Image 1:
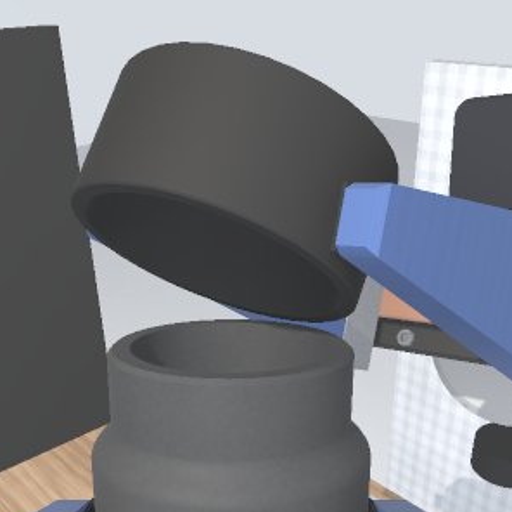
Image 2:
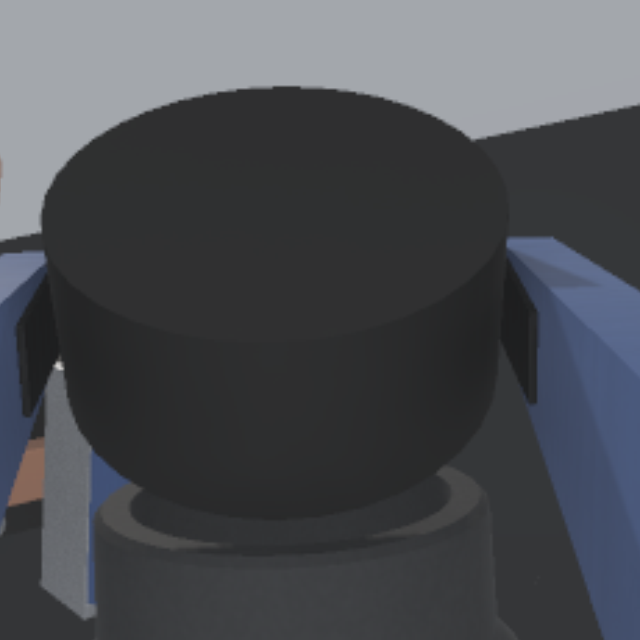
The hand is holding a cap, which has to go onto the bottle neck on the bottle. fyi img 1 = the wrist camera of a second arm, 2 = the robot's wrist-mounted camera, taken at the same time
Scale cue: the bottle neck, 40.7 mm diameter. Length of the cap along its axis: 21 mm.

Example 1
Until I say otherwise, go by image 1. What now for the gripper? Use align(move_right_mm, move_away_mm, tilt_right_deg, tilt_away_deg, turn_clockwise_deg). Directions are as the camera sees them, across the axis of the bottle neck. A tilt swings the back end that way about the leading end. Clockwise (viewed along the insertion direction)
align(2.8, 3.5, -20, -26, 0)
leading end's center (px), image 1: (212, 263)
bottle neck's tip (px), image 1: (230, 344)
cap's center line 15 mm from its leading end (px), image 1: (245, 176)
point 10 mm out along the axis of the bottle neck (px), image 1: (230, 284)
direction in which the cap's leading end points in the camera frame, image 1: [-0.33, 0.93, -0.14]
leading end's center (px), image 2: (280, 352)
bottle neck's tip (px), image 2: (290, 494)
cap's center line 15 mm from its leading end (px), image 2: (275, 238)
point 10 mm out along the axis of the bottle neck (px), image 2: (285, 396)
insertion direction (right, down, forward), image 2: [0.05, 1.00, -0.08]
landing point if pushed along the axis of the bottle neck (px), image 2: (287, 483)
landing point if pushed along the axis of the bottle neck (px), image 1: (214, 349)
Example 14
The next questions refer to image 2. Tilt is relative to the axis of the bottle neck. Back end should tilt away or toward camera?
away
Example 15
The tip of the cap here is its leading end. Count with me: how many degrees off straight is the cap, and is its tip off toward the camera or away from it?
32 degrees, away from the camera.
